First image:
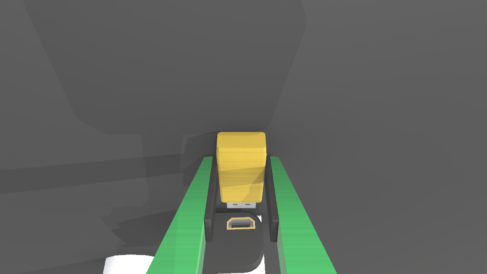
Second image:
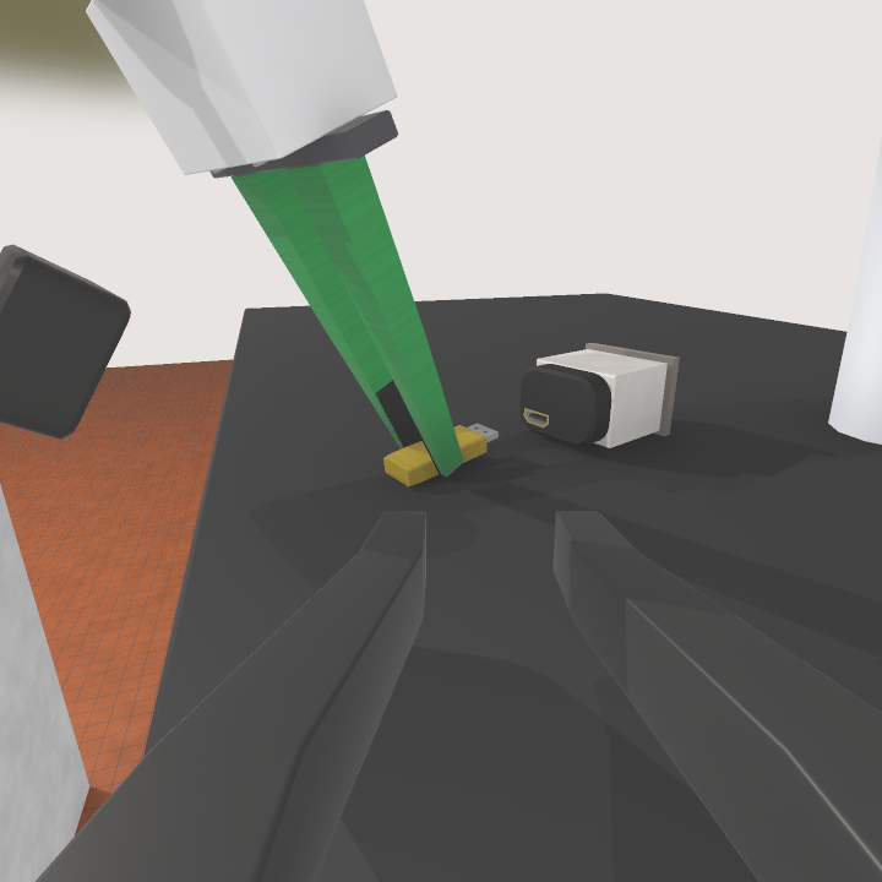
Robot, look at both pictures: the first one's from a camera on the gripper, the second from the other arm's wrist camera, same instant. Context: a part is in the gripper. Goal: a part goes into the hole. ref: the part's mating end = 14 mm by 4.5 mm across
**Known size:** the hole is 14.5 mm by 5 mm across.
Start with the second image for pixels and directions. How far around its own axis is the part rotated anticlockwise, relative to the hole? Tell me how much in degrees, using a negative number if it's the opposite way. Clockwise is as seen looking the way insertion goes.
-2.1

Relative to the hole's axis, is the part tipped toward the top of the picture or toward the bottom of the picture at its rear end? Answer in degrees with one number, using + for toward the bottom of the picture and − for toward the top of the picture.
6.6

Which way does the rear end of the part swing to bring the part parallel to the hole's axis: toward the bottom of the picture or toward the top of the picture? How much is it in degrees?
up, 6.6°

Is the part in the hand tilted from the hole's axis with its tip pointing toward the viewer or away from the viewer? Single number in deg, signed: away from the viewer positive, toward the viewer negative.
-2.7

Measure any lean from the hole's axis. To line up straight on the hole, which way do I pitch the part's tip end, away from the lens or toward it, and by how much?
Away from the lens, 2.7°

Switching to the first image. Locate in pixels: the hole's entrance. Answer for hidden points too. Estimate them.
(240, 223)

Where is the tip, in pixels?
(241, 204)

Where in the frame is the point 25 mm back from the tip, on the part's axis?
(241, 177)

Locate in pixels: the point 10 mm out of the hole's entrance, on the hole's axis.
(241, 217)

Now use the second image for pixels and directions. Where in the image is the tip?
(488, 431)

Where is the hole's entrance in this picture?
(536, 418)

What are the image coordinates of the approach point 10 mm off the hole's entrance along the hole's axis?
(521, 422)

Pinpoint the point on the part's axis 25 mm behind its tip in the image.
(445, 450)

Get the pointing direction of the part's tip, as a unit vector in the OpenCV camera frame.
[0.78, -0.33, 0.53]

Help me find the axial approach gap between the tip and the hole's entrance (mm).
31.2 mm

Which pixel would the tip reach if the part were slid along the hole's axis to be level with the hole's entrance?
(536, 418)

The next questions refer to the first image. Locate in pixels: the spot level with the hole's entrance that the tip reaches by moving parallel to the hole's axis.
(240, 223)

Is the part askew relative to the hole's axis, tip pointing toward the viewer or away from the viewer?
toward
